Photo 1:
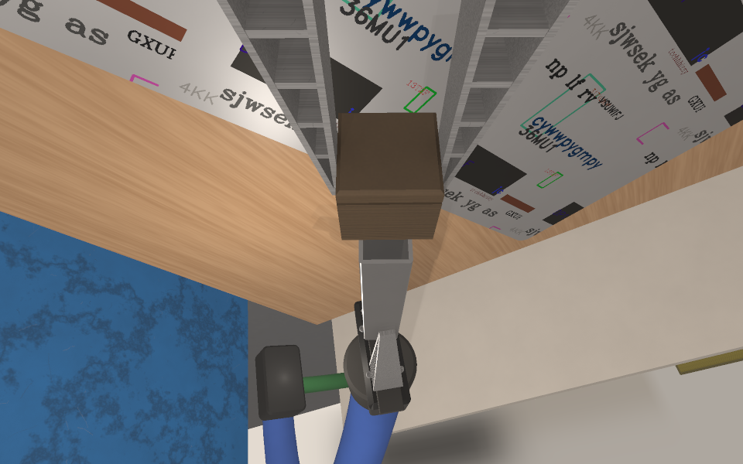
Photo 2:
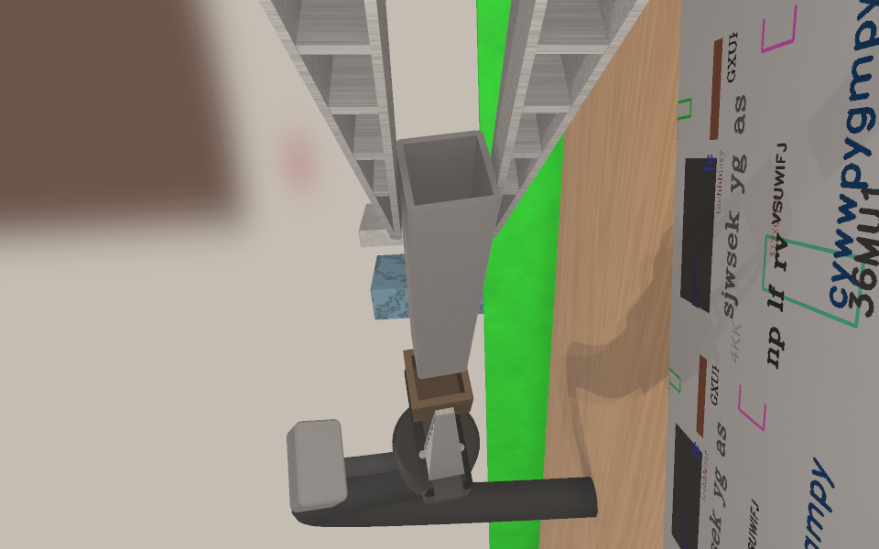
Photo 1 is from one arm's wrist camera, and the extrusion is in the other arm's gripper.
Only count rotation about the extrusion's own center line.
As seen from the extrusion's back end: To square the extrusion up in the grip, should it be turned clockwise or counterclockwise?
Clockwise

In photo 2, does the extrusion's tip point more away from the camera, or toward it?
Away

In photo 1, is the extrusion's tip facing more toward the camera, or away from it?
Toward
